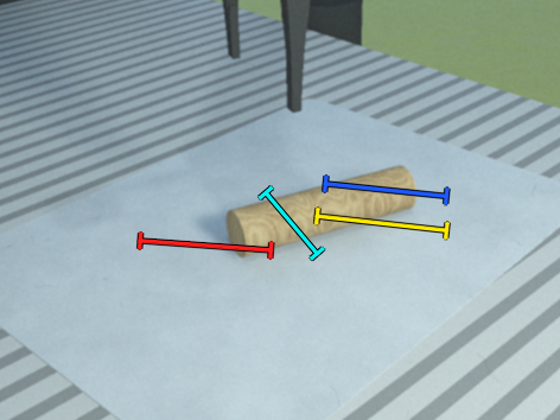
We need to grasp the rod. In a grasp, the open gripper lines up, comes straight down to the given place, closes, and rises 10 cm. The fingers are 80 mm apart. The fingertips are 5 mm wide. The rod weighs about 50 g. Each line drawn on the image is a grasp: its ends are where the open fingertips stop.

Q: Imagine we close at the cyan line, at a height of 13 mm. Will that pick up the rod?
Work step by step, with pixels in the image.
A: Open fingertips: (265, 192) and (317, 253)
Way in: clear.
The fingers overlap it by 17 mm from their tips.
Width at the pads: 29 mm
Once gripped, the pads press on it head-on.
Weight: about 50 g
Center of mass: (323, 209), 24 mm horizontally from the middle of where it's gripped
The pads can hold that.
Answer: Yes
